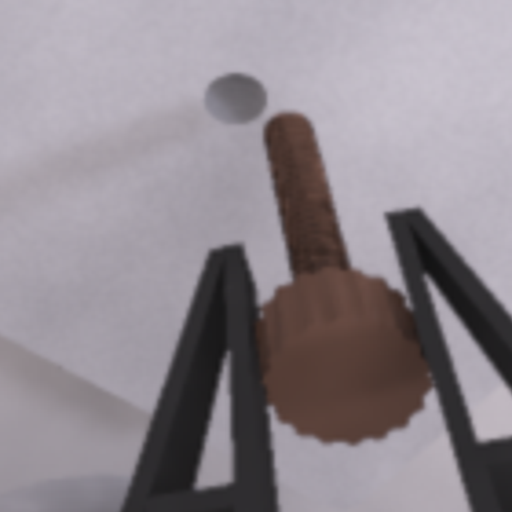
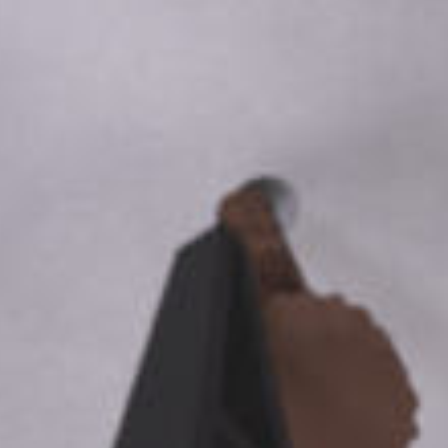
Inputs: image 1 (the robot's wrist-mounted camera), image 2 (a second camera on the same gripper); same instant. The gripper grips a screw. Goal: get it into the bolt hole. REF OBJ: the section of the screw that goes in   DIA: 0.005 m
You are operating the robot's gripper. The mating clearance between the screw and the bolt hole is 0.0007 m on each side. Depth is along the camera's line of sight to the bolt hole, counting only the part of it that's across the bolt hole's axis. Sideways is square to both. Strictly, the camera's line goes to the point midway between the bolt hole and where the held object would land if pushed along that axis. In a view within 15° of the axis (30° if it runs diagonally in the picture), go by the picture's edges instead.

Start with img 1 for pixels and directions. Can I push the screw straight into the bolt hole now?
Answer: No. Tilt the screw's back end 2 degrees further from the camera, pivoting on its leading end. Move the screw 4.6 mm to the left and 1.4 mm further from the camera. Then slide it straight in.
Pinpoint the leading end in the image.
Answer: (288, 131)
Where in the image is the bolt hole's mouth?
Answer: (235, 99)
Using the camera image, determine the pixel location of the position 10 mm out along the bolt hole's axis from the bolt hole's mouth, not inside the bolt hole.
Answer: (245, 170)
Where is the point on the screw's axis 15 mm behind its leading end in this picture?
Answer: (316, 253)
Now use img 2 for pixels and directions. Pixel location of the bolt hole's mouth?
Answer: (265, 209)
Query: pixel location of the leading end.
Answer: (243, 214)
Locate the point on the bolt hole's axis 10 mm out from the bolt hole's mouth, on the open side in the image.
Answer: (295, 266)
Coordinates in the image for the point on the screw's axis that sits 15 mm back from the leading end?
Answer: (282, 312)
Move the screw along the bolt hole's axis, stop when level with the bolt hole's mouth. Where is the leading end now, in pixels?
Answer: (226, 178)
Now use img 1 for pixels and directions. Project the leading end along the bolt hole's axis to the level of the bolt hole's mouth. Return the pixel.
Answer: (278, 82)
